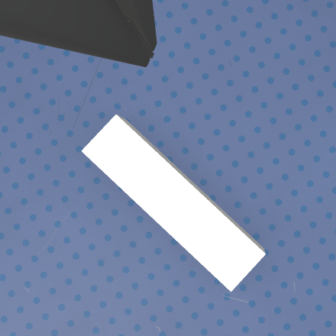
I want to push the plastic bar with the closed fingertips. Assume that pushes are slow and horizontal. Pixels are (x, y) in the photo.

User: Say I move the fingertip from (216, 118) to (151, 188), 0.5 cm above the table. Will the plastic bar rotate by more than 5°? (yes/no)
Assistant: yes
